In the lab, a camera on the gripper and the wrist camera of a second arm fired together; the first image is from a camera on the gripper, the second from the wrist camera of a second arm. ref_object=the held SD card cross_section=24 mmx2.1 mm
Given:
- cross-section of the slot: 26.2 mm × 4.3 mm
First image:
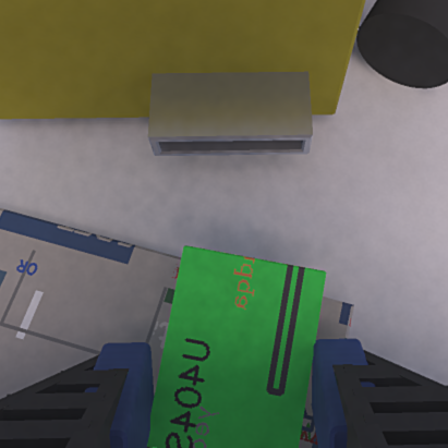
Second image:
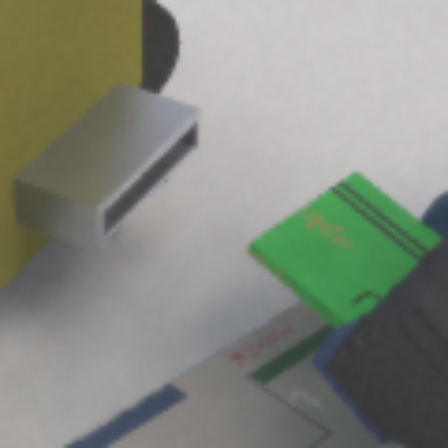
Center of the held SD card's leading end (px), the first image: [254, 258]
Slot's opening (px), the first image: [231, 147]
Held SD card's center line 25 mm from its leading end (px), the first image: [227, 413]
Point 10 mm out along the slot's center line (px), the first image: [231, 198]
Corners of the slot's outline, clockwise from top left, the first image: [158, 142], [303, 140], [301, 151], [161, 153]
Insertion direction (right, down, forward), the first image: [-0.02, -0.90, 0.43]
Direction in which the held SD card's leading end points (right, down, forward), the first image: [0.18, -0.97, 0.14]
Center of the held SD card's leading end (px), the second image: [302, 209]
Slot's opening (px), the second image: [152, 179]
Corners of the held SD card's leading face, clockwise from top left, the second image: [250, 241], [356, 170], [351, 180], [245, 251]
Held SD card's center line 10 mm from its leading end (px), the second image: [359, 257]
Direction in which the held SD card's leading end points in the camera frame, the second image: [-0.66, -0.58, 0.48]
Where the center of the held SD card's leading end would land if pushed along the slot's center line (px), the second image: [166, 164]
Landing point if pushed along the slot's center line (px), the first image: [252, 146]
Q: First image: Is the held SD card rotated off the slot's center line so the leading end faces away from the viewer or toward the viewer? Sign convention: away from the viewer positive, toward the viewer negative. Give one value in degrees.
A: -18
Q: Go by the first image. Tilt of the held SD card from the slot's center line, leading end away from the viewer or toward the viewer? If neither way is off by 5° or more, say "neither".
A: Toward
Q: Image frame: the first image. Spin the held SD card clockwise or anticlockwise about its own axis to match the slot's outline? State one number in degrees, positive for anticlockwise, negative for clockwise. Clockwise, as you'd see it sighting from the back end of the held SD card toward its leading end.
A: 0
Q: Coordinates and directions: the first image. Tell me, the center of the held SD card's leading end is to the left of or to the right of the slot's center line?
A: Right
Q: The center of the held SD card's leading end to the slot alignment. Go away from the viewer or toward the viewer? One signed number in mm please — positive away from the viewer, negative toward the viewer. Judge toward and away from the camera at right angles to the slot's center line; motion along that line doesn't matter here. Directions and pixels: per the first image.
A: 0.3
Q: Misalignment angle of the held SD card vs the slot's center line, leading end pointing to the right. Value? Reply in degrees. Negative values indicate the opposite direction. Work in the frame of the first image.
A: 11
